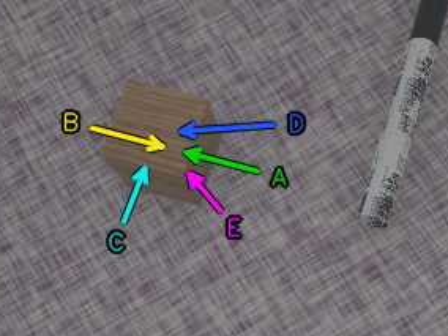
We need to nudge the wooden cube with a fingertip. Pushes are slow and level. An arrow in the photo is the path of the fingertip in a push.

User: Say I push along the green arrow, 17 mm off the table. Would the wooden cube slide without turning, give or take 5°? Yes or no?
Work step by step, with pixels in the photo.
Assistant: The push goes from (258, 171) to (186, 152).
In the photo, it goes mostly left.
The center of mass is at (165, 145).
The push's line passes through the center of mass.
Pushing left, through the center of mass, slides it with almost no turn.
Answer: Yes
